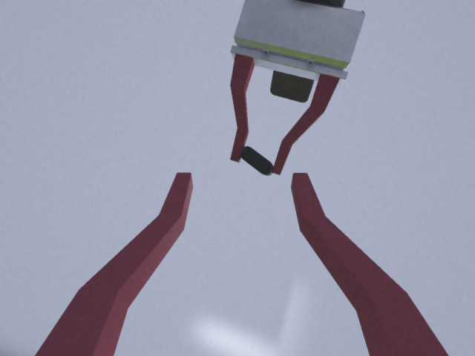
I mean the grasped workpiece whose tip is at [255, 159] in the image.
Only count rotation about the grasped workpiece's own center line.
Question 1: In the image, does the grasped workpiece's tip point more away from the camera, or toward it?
Toward
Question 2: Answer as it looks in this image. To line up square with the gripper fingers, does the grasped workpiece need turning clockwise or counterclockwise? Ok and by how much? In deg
20 deg counterclockwise
